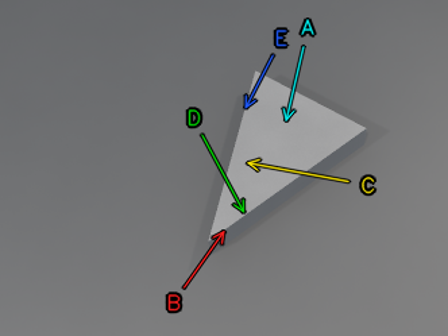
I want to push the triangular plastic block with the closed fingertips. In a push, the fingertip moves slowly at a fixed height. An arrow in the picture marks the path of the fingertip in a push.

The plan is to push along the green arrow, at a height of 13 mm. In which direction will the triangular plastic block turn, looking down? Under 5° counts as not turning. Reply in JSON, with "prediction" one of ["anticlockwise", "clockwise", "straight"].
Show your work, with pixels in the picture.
The push goes from [202, 134] to [243, 211].
In the picture, it goes mostly down.
The center of mass is at [278, 151].
The push's line passes left of the center of mass.
Pushing down, left of the center of mass, turns it counterclockwise.
Answer: {"prediction": "anticlockwise"}
